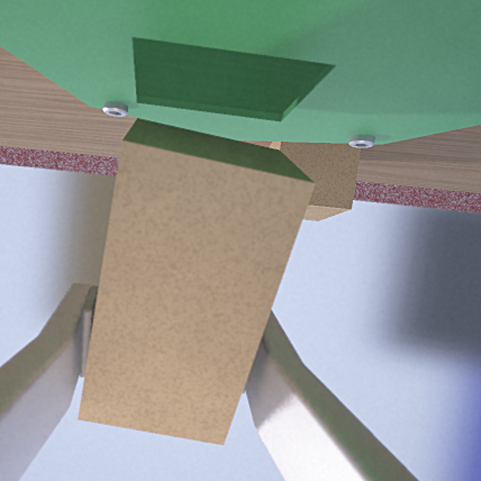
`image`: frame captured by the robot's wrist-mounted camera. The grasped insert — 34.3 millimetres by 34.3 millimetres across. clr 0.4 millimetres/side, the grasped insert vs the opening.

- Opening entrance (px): (220, 87)
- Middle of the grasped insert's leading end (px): (213, 145)
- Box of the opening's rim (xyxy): [131, 36, 336, 121]
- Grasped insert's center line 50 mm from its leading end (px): (164, 349)
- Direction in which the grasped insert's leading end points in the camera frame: [0.21, -0.87, -0.45]
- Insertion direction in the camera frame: [0.11, -0.99, -0.10]
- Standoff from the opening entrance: 12.2 mm
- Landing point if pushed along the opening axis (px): (221, 83)
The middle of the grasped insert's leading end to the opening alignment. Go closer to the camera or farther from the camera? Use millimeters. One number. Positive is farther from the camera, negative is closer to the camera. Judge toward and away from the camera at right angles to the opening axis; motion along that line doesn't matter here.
1.9
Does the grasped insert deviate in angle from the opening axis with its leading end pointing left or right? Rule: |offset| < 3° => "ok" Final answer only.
Right
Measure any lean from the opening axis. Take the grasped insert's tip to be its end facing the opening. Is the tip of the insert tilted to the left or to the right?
The tip is tilted to the right.
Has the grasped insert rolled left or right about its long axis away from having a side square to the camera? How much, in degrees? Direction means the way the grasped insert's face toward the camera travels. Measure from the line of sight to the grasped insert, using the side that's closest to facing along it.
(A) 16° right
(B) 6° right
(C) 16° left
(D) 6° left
B
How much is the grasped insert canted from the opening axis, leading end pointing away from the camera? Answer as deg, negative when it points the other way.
-21
